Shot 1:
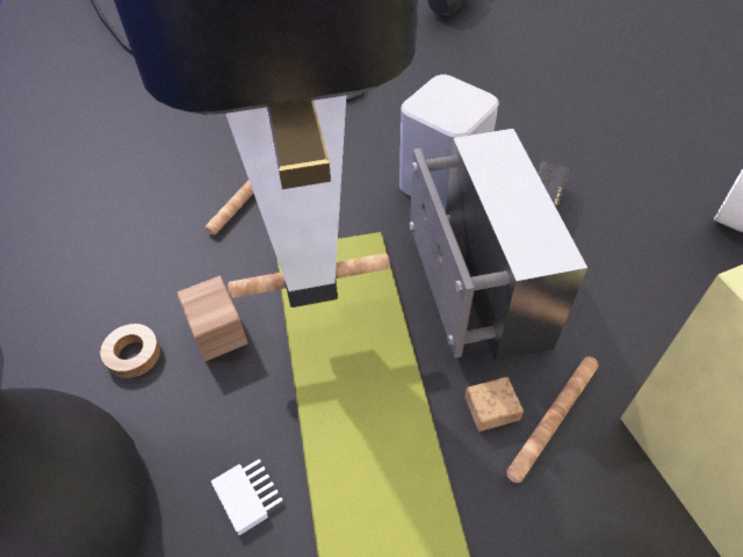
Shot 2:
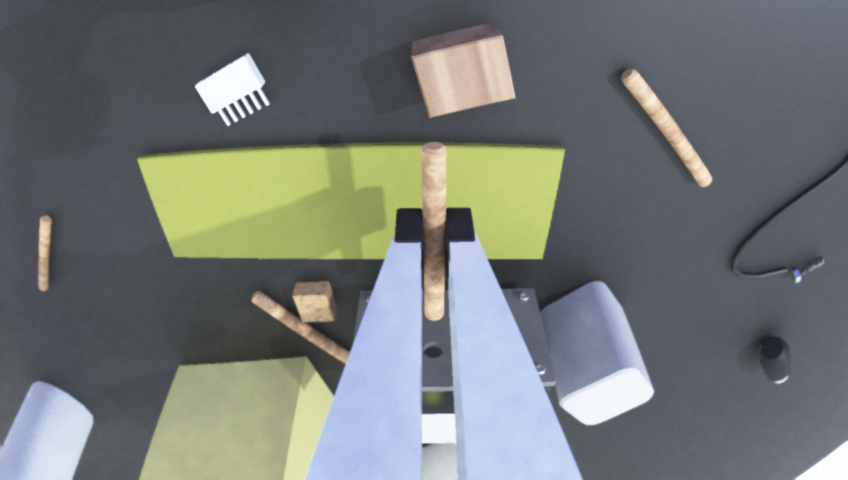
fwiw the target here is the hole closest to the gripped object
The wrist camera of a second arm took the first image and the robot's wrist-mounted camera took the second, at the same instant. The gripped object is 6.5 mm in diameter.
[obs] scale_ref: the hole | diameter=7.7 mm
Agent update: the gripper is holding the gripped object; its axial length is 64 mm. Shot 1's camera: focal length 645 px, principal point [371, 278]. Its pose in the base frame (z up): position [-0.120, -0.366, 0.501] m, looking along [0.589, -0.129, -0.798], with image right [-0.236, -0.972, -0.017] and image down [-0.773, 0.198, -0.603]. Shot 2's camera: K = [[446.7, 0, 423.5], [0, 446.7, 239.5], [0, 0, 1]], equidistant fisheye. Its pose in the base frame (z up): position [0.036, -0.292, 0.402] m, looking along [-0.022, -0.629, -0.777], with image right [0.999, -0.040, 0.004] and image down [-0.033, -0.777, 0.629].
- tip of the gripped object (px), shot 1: [388, 260]
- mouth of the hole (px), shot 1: [439, 253]
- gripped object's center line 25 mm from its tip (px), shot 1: [327, 272]
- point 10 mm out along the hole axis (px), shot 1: [415, 257]
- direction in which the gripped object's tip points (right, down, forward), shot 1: [0.98, -0.18, 0.11]
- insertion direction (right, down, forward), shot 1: [0.98, -0.18, 0.11]
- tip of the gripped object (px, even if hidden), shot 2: [434, 315]
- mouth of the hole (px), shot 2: [433, 349]
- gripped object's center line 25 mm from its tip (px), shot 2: [434, 260]
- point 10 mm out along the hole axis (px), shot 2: [433, 333]
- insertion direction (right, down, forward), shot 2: [0.01, 0.78, 0.63]
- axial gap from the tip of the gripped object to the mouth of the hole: 21.0 mm
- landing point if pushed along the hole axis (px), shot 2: [434, 351]
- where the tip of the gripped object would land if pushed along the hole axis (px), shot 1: [439, 251]
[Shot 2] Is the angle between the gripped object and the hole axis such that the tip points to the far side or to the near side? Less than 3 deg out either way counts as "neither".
neither
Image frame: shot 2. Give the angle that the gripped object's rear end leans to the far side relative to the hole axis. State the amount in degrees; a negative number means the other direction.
0.4
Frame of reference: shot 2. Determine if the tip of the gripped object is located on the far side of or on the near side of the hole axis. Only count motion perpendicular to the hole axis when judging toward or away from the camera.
near side
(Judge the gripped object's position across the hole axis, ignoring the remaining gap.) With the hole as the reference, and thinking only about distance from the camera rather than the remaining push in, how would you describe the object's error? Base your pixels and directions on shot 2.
Closer to the camera than the target
